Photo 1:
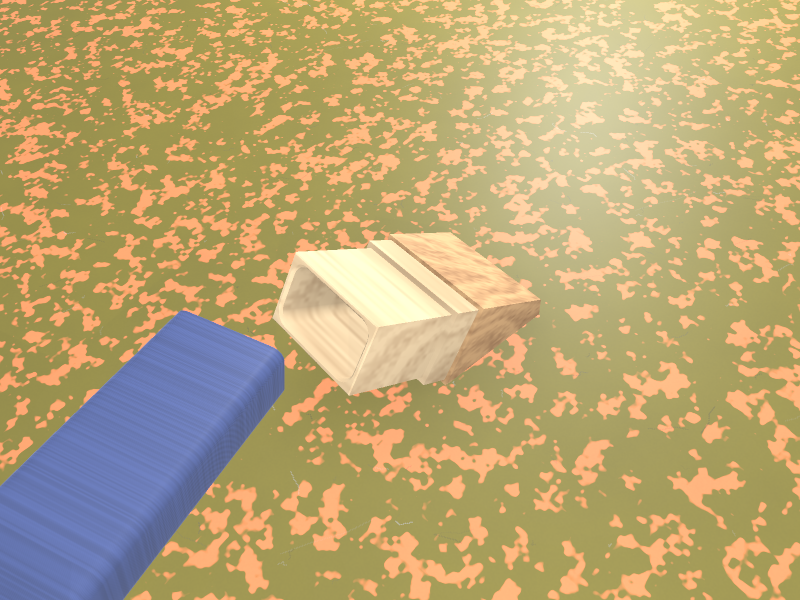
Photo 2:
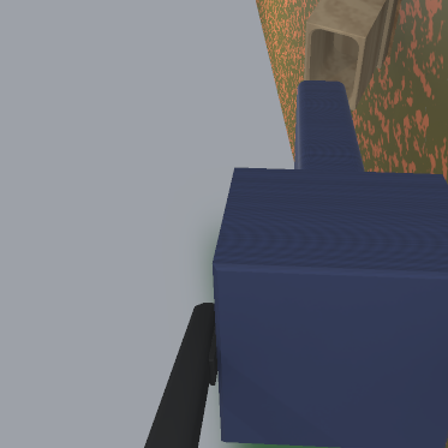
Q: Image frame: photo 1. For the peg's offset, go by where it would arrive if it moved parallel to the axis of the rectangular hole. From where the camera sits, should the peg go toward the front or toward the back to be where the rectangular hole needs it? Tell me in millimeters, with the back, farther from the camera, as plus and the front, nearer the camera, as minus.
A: -5 mm
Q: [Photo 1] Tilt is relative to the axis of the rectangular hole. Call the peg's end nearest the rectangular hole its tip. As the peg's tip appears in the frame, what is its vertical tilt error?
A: Tip tilted up
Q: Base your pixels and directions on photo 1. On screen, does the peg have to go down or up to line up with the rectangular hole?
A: Up
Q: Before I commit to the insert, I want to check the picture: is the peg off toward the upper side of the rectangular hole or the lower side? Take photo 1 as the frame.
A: It's off toward the lower side in the picture.
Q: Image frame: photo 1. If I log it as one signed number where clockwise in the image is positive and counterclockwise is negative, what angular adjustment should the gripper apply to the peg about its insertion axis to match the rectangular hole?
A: 4°
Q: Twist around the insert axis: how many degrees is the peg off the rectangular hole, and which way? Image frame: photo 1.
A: 4°, counterclockwise
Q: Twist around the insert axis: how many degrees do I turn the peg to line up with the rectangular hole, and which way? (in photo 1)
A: 4°, clockwise
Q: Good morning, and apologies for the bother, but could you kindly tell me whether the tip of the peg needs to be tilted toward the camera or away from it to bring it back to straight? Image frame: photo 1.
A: Toward
